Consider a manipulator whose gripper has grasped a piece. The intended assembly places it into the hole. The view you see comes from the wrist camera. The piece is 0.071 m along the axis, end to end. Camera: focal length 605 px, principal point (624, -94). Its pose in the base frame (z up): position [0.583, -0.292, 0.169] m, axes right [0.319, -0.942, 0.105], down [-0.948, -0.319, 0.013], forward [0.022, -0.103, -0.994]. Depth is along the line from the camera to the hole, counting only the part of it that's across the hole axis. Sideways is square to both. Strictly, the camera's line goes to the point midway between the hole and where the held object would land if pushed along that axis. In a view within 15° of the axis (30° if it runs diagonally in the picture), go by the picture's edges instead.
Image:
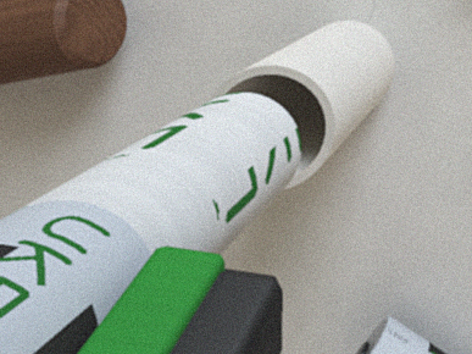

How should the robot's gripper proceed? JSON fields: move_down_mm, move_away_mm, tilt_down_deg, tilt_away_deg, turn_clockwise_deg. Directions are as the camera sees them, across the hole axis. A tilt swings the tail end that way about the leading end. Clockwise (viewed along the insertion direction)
{"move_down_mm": 0.1, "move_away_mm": 0.0, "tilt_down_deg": 0, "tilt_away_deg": 0, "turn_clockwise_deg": 0}
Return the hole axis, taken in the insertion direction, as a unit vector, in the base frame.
[0.00, 0.00, -1.00]
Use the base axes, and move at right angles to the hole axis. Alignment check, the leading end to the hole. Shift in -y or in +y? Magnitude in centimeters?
0.01 cm -y
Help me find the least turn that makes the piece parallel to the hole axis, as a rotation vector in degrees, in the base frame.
[0, 0, 0]
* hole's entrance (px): (268, 128)
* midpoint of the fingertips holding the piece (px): (69, 278)
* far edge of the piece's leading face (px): (193, 187)
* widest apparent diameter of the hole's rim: 116 px
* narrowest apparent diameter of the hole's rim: 107 px
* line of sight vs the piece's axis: 32°
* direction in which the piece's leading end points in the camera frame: [-0.10, -0.01, 0.99]
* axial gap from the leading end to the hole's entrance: 1.01 cm
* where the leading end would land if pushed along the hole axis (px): (268, 128)
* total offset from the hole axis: 0.01 cm
